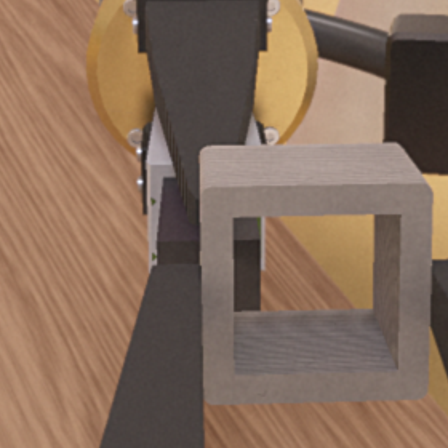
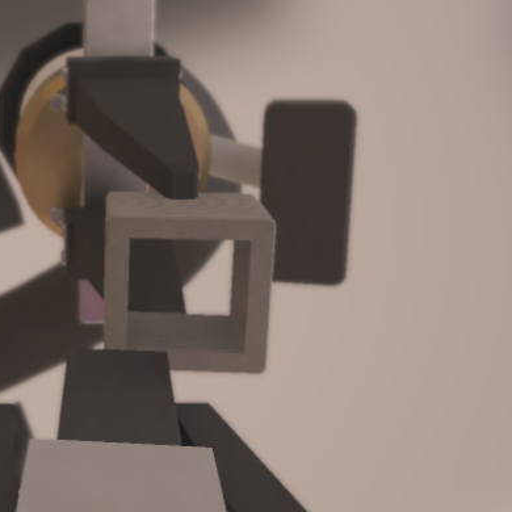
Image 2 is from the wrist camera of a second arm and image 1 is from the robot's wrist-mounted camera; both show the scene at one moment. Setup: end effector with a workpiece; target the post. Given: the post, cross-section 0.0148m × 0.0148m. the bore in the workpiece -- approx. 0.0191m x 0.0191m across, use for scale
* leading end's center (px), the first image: [301, 241]
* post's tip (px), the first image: [209, 290]
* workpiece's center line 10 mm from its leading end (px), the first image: [308, 268]
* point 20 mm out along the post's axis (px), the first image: [211, 347]
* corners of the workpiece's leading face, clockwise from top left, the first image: [199, 145], [402, 142], [398, 333], [201, 338]
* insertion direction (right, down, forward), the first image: [-0.04, -0.18, 0.98]
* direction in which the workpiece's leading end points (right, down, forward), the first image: [-0.04, -0.19, 0.98]
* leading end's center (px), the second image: [187, 296]
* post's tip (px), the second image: [115, 395]
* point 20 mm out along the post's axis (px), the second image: [115, 347]
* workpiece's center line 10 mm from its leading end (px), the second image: [182, 277]
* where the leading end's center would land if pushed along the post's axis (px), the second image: [194, 323]
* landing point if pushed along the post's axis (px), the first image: [292, 213]
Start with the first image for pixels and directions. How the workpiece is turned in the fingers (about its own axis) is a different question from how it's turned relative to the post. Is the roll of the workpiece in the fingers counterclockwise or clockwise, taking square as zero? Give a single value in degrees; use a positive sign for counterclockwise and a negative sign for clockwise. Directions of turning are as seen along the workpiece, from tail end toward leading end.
0
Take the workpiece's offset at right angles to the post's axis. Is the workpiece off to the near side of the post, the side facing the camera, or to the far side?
near
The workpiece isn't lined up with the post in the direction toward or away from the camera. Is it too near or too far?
Too near
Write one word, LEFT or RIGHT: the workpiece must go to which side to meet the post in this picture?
LEFT
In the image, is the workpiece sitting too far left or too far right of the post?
Right
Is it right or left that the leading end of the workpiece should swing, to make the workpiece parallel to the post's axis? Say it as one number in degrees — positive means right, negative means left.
0
